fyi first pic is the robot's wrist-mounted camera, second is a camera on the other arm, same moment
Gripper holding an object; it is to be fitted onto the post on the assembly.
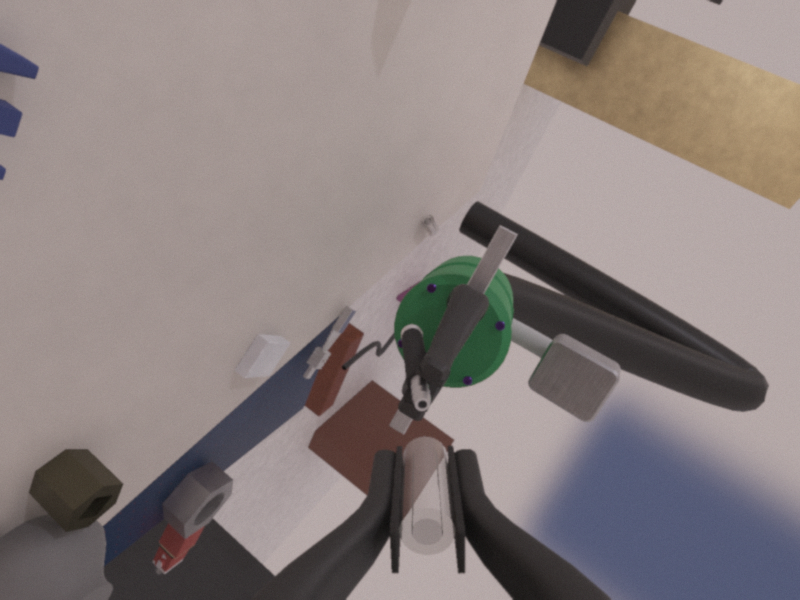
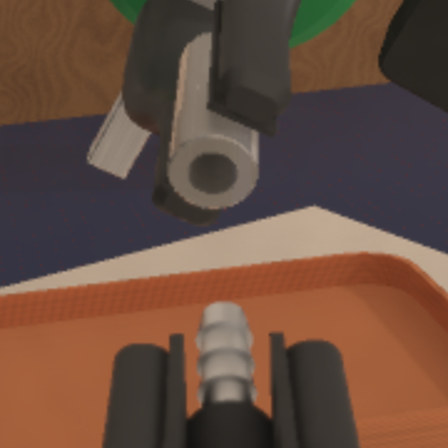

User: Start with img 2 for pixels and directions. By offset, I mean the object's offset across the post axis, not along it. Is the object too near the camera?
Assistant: No
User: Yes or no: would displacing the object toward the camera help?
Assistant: Yes
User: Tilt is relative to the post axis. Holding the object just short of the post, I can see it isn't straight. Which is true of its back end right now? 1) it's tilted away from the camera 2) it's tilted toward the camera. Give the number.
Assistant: 1
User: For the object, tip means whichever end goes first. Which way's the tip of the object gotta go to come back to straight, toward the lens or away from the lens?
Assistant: Away
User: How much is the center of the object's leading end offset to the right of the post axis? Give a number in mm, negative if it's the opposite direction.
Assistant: -0.4
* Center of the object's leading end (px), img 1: (425, 455)
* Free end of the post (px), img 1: (422, 404)
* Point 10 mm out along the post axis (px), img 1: (425, 422)
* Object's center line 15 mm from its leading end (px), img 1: (426, 489)
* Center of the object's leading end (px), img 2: (212, 173)
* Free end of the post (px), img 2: (223, 316)
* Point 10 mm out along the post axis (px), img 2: (219, 252)
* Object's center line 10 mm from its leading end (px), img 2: (215, 132)
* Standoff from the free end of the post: 26.0 mm
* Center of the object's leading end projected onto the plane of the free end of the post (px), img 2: (219, 325)
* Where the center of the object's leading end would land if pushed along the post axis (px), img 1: (418, 404)
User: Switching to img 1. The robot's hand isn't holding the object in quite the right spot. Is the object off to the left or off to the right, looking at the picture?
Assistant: It's off to the left.
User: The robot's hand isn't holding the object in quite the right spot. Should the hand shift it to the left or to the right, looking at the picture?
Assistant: It should shift it to the right.
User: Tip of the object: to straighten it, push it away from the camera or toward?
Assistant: Toward
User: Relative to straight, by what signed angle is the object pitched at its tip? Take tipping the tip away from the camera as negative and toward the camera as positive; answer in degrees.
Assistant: -7°
